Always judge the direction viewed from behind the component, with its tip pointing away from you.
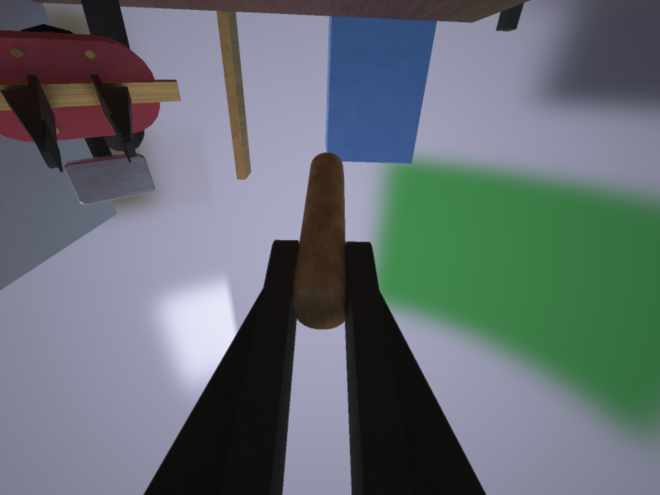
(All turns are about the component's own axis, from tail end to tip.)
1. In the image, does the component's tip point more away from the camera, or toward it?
Away
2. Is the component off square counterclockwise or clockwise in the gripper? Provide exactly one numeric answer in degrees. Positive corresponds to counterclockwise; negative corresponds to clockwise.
8
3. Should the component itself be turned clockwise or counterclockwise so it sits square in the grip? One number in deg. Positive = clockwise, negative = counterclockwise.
8
